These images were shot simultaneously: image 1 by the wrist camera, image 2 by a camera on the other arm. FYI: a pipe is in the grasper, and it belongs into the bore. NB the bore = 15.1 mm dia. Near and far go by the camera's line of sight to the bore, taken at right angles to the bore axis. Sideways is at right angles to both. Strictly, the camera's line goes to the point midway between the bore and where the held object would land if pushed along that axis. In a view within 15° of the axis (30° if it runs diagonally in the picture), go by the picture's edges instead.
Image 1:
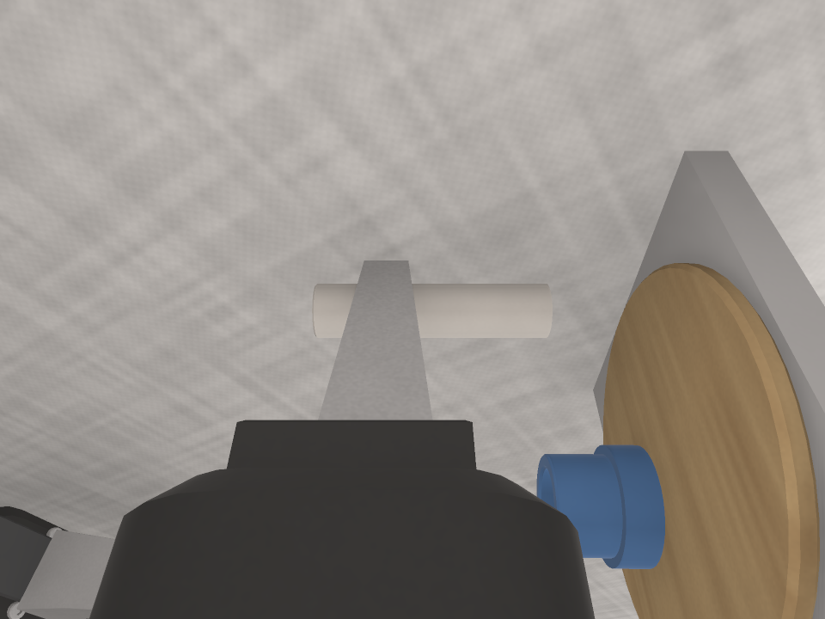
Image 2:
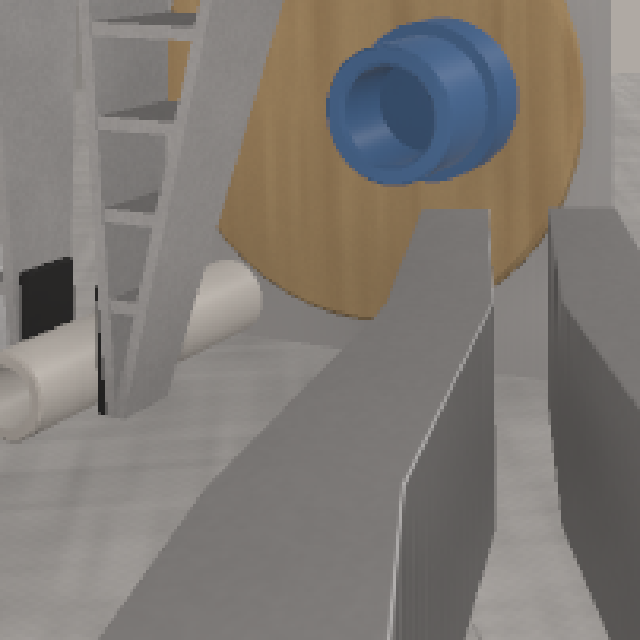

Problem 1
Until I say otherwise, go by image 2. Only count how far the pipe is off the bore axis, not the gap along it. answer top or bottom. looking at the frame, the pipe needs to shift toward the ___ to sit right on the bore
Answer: top
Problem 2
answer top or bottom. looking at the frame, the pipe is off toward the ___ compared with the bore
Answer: bottom
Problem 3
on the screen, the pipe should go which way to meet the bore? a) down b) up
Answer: b
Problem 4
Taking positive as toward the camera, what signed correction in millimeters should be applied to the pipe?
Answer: +38.8 mm
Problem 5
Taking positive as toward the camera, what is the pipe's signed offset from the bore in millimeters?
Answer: -38.8 mm
